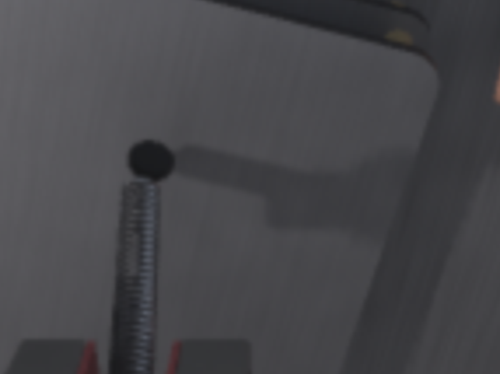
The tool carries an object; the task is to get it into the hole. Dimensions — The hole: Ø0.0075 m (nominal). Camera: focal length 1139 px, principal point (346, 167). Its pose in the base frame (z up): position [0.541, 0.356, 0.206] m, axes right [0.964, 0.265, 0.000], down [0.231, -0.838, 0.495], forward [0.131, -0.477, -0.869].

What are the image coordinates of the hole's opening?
(151, 161)

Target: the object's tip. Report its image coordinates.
(140, 190)

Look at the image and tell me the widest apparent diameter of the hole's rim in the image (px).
49 px

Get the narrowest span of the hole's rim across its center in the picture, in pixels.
41 px

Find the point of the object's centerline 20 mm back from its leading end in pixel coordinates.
(135, 291)

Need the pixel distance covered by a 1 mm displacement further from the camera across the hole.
5.5

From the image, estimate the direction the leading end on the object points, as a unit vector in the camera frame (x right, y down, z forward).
[-0.10, -0.67, 0.73]

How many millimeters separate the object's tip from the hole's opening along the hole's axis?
8.8 mm

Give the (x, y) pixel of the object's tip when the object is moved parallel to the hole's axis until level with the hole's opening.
(149, 161)

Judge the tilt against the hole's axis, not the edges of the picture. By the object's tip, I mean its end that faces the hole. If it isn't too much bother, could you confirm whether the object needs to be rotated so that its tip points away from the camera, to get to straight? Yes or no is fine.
Yes

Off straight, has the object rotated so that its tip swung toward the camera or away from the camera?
Toward the camera

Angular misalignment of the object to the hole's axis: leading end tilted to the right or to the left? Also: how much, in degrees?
Left, 9.4 deg

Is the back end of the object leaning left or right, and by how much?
Right, 9.4°

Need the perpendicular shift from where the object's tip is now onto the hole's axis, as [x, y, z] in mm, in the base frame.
[0.2, 0.0, 0.0]

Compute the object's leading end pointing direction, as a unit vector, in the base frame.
[-0.15, 0.19, -0.97]
